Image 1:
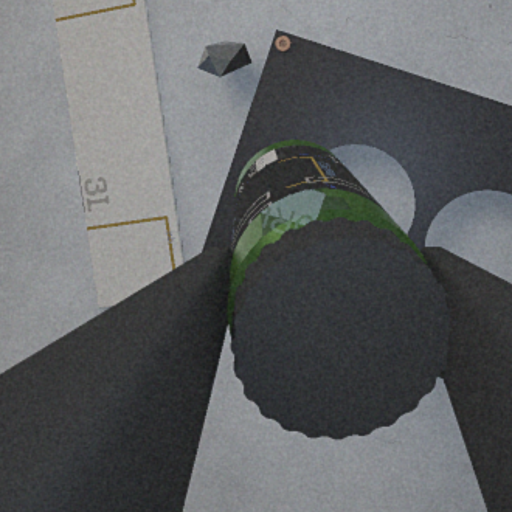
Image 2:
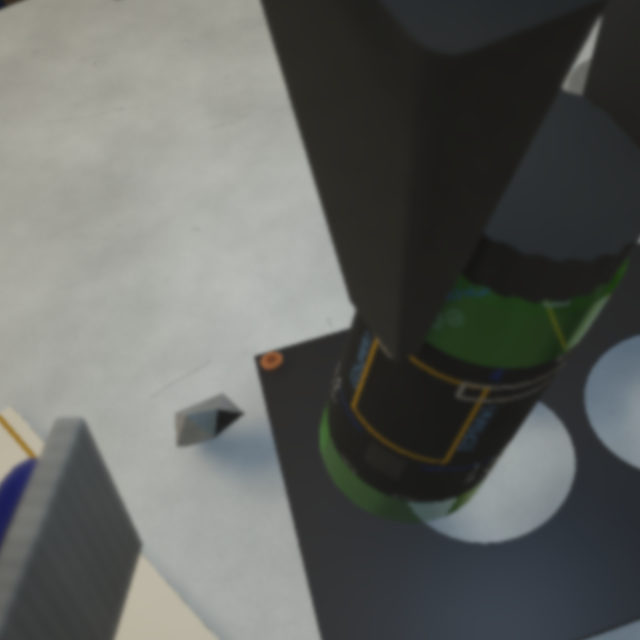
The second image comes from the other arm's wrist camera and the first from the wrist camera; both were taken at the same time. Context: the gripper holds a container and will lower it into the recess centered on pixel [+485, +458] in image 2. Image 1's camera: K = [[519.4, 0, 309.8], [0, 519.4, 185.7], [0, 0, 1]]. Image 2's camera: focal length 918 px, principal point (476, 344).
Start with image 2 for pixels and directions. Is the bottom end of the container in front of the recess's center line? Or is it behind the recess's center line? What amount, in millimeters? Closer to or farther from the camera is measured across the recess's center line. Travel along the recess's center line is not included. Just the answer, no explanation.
7 mm in front
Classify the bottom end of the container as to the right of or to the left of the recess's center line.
Left
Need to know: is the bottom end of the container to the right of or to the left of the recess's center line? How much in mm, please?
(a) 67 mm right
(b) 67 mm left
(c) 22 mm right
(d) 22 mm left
d
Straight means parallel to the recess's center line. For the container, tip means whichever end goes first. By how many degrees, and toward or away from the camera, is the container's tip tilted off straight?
4 degrees, away from the camera.
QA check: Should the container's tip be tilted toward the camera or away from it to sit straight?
The tip should be tilted 4° toward the camera.
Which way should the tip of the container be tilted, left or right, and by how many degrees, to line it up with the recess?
Right, 19 degrees
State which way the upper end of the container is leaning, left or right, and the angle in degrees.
Right, 19 degrees
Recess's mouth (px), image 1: (354, 204)
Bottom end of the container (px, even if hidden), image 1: (294, 196)
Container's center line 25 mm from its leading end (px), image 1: (300, 215)
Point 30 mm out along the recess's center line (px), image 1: (351, 209)
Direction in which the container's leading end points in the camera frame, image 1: [-0.12, -0.24, 0.96]
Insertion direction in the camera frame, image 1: [0.13, -0.03, 0.99]
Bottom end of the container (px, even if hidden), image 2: (404, 444)
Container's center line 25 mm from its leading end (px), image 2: (426, 399)
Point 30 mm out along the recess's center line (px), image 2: (481, 406)
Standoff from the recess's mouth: 28 mm
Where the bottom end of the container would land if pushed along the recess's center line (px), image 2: (415, 491)
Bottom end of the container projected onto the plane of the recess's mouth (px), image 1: (303, 193)
